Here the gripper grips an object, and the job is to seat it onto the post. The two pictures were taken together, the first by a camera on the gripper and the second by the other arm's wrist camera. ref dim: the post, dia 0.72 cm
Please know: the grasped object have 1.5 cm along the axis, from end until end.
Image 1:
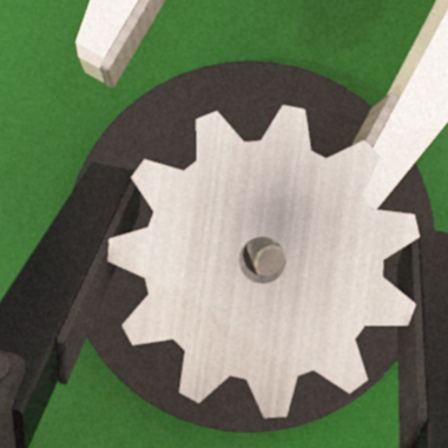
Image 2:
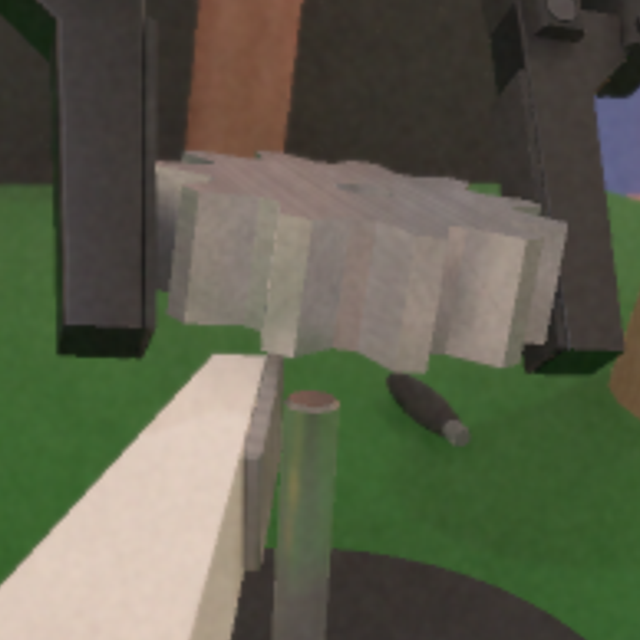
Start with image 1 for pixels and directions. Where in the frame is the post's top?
(273, 264)

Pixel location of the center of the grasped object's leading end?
(263, 255)

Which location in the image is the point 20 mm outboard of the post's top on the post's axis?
(281, 276)

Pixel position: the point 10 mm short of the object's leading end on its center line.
(262, 258)

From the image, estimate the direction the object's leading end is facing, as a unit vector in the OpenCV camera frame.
[0.07, 0.02, 1.00]

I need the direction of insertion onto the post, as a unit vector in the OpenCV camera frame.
[0.00, -0.02, 1.00]

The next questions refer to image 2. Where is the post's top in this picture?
(312, 398)

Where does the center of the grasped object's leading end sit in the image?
(346, 305)

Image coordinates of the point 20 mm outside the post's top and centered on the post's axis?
(321, 246)

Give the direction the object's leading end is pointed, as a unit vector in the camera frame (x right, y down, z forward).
[-0.16, 0.96, 0.25]

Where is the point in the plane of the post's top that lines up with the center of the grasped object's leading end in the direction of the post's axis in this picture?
(340, 404)

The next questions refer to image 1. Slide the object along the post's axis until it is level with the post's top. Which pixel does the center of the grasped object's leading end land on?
(260, 248)

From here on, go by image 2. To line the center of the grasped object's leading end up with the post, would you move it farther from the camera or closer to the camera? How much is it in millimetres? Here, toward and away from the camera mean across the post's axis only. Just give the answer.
farther, 1.5 mm

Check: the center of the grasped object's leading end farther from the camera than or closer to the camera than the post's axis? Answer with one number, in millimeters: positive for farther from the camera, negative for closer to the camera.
-1.5

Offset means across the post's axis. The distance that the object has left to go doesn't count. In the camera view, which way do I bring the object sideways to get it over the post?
To the left

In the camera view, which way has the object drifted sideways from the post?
To the right

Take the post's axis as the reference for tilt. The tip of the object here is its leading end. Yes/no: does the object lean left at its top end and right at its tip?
no

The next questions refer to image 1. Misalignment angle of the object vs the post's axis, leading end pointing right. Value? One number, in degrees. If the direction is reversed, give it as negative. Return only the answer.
4.2
